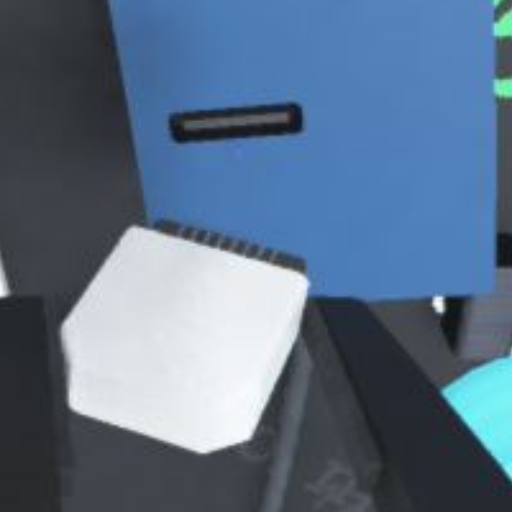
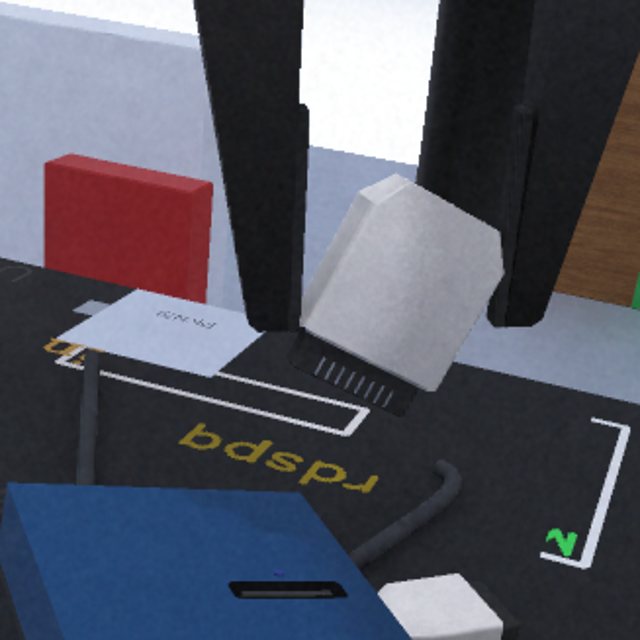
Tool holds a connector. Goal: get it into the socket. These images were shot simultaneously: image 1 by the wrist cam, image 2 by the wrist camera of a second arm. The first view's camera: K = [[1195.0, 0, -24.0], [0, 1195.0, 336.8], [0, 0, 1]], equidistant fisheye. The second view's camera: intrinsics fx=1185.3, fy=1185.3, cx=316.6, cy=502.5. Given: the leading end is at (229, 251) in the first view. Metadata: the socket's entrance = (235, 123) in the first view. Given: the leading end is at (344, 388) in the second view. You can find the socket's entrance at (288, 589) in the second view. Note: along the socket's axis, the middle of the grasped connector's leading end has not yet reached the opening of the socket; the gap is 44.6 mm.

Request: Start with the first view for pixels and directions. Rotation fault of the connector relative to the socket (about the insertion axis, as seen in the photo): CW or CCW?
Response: CW

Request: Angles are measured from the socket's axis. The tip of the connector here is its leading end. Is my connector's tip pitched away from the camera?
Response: No.

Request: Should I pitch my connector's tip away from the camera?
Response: Yes.

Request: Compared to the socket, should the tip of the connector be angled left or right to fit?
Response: Left.
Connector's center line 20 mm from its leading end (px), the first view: (185, 329)
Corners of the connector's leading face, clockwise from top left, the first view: (156, 215), (307, 258), (302, 289), (153, 246)
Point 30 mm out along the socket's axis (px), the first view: (232, 204)
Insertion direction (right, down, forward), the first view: [0.20, -0.60, 0.78]
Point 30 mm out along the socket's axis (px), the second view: (324, 457)
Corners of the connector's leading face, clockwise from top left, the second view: (284, 355), (396, 409), (404, 419), (290, 365)
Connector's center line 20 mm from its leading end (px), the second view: (398, 292)
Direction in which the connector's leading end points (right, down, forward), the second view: [-0.48, 0.84, 0.27]
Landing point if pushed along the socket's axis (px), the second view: (289, 590)
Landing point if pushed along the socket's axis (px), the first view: (234, 122)
